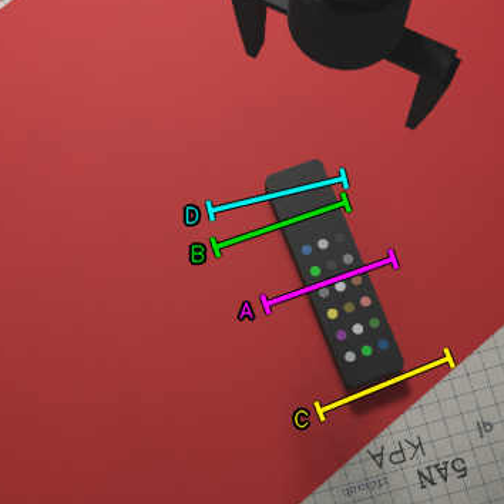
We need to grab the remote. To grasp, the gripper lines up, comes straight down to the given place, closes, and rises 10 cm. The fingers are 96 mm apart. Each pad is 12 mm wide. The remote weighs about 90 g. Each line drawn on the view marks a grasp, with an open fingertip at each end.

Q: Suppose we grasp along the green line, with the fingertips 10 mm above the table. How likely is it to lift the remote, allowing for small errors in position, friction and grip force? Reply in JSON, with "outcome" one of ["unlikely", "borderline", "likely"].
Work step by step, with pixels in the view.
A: Open fingertips: (215, 247) and (345, 202)
Way in: clear.
The fingers overlap it by 7 mm from their tips.
Width at the pads: 44 mm
Once gripped, the pads press on it about 10° from head-on.
Weight: about 90 g
Center of mass: (332, 273), 45 mm horizontally from the middle of where it's gripped
The pads can hold that.
Answer: {"outcome": "likely"}
